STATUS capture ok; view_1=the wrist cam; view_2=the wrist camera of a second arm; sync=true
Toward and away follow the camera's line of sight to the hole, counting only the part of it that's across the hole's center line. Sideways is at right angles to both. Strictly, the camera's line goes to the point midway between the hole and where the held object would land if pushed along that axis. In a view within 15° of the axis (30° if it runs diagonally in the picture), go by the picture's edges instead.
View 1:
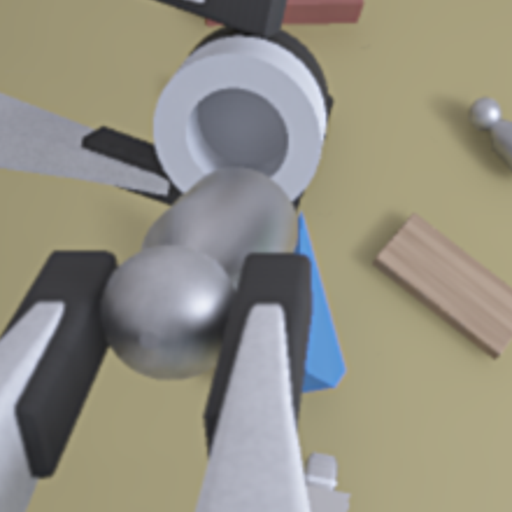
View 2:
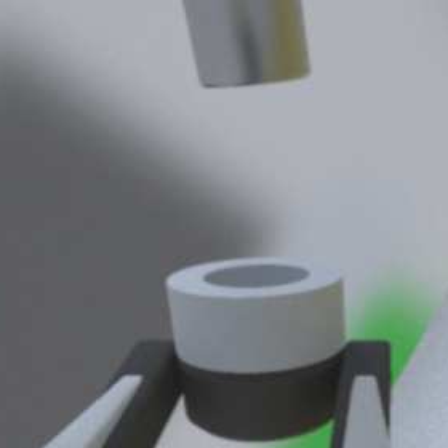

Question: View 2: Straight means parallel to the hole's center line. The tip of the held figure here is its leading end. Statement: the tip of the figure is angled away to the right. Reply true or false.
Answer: true
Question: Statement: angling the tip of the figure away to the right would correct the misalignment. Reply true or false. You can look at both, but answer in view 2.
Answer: false
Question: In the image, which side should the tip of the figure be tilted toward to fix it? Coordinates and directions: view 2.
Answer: Left
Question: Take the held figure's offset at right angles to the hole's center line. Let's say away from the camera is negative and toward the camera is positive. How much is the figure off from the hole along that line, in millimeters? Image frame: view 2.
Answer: -4.5 mm
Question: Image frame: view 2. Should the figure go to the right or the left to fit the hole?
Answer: It should go to the left.
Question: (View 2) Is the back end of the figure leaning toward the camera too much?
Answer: Yes
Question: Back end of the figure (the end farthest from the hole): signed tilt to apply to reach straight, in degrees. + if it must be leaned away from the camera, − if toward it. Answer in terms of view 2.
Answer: 6°
